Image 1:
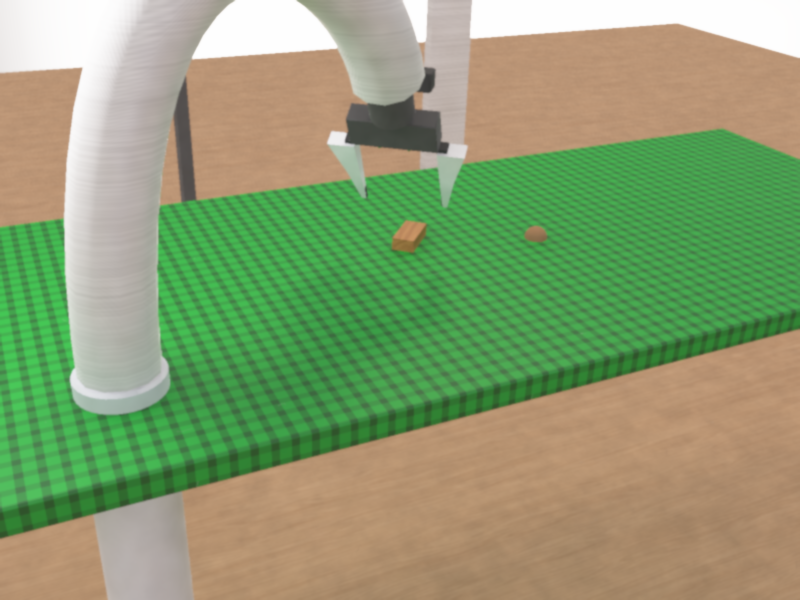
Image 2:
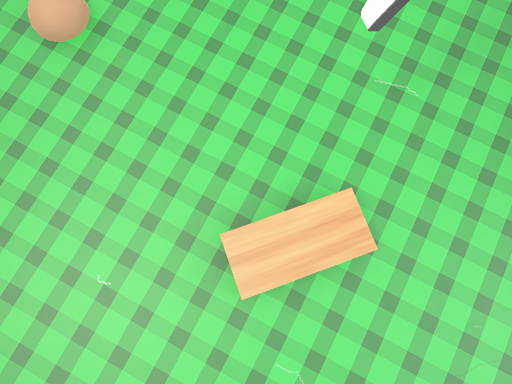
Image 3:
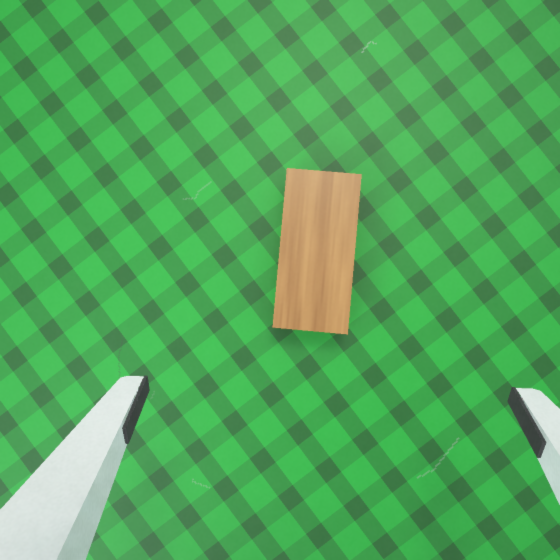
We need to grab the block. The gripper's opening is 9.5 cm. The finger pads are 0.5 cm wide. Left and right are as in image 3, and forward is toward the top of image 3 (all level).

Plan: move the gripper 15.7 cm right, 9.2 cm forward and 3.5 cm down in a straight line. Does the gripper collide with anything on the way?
No.
